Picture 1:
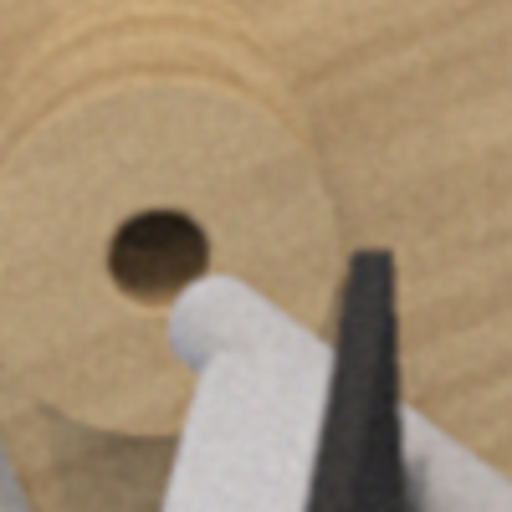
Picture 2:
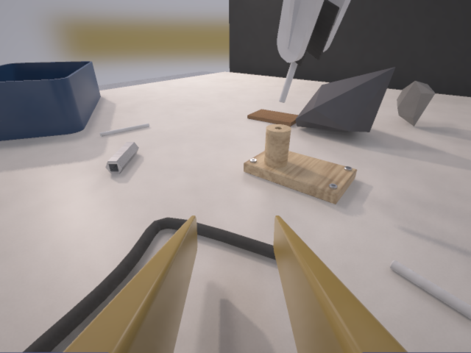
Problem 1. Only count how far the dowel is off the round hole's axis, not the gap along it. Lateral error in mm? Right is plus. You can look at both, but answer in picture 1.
2.1 mm
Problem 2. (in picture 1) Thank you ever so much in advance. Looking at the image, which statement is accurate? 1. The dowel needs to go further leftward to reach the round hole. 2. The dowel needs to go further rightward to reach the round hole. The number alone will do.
1
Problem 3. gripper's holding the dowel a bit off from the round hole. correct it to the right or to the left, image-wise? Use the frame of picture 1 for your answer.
to the left
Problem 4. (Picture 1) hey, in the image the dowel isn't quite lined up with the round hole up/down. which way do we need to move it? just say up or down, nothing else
down
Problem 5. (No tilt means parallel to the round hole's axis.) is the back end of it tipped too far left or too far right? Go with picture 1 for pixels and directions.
right
